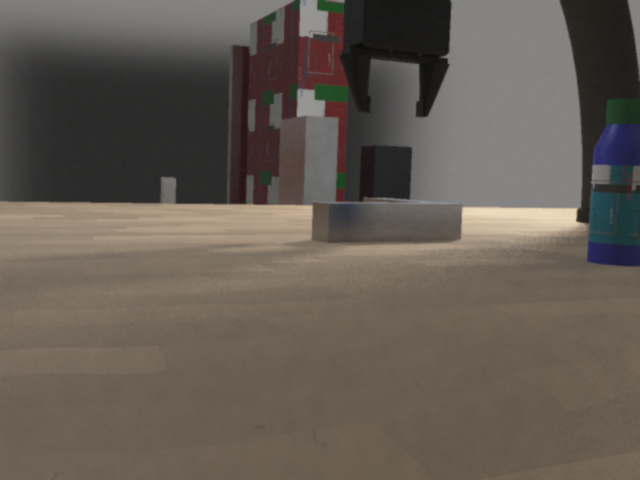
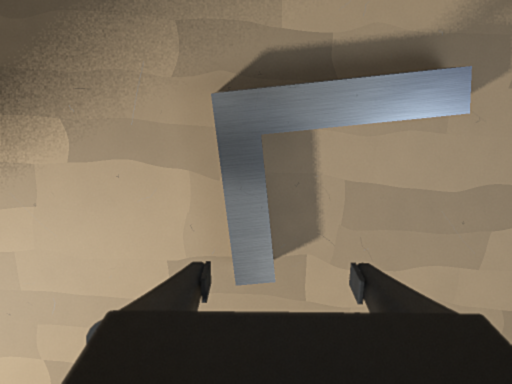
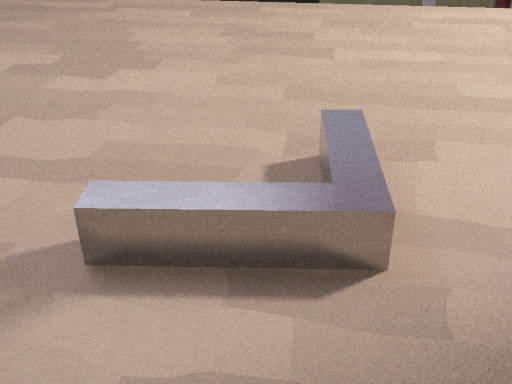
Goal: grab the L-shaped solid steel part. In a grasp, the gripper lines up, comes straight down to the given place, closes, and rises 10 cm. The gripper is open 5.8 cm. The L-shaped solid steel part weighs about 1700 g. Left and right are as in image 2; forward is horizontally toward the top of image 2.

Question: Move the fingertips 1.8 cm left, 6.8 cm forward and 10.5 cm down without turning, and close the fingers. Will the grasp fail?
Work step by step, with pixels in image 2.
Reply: Open fingertips: (198, 95) and (291, 95)
Their height above the table: 1.2 cm
Way in: a finger hits the L-shaped solid steel part at (297, 88).
Answer: Yes
